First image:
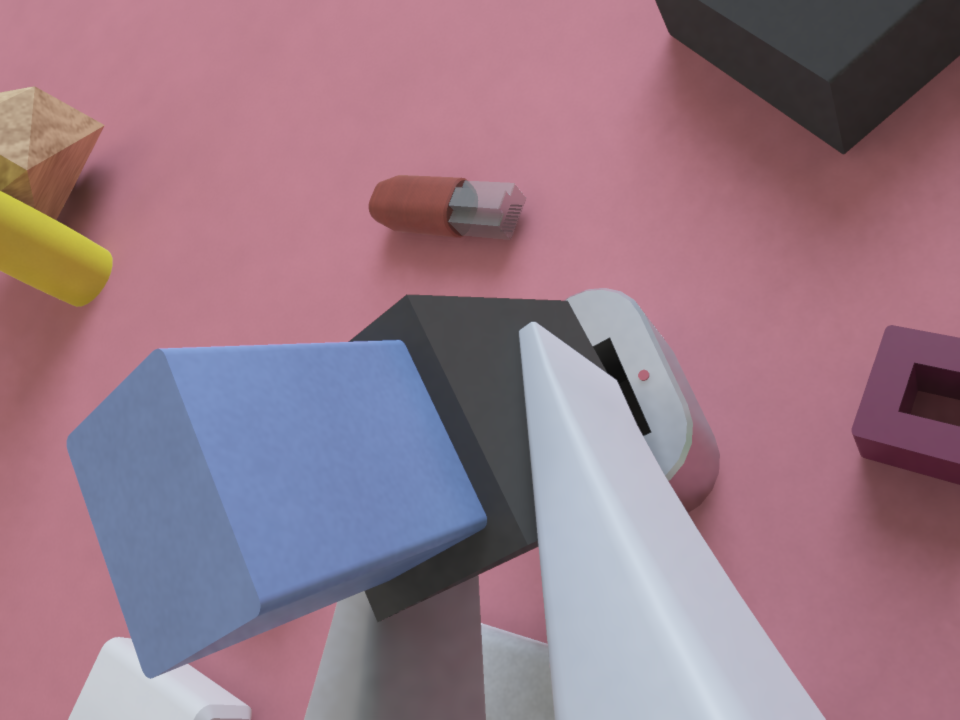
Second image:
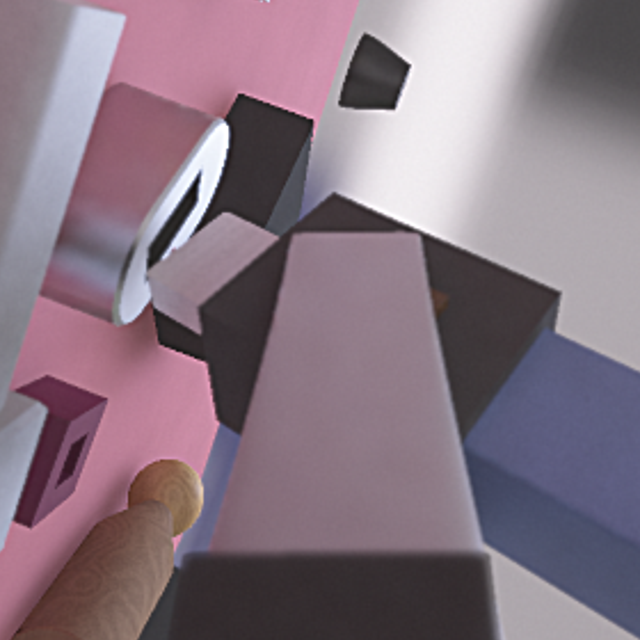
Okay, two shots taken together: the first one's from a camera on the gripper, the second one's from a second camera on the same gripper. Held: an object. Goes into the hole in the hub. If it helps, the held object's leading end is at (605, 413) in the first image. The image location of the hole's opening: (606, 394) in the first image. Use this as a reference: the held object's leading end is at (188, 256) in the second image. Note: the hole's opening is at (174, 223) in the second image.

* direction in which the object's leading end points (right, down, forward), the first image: [0.56, -0.04, 0.83]
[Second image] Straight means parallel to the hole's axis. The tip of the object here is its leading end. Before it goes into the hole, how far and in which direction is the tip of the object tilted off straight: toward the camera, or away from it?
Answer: 23.7° away from the camera
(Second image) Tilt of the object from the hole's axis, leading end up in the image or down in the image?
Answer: up
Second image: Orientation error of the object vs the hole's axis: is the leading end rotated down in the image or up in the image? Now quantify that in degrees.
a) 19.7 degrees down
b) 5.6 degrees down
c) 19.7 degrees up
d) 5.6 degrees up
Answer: d
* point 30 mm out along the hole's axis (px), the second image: (342, 287)
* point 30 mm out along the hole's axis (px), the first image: (536, 328)
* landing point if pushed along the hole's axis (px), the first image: (615, 422)
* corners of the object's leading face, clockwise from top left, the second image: (146, 272), (223, 212), (227, 242), (152, 302)
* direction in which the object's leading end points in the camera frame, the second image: [-0.82, -0.34, 0.47]
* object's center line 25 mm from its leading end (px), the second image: (310, 322)
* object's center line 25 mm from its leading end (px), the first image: (531, 430)
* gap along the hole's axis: 5.2 mm
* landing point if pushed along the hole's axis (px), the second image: (159, 245)
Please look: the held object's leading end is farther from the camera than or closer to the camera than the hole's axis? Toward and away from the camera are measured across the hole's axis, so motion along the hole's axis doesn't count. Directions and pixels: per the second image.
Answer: closer
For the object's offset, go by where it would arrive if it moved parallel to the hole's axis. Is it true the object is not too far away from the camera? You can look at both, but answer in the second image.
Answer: Yes
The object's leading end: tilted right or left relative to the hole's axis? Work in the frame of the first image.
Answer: right
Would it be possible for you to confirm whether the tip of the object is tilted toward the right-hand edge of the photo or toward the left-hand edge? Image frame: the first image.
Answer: It is tilted toward the right-hand edge.
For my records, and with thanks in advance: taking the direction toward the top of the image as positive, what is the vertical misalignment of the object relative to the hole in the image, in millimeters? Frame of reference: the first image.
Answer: -5.6 mm
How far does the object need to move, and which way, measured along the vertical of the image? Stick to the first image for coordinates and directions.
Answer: 5.6 mm toward the top
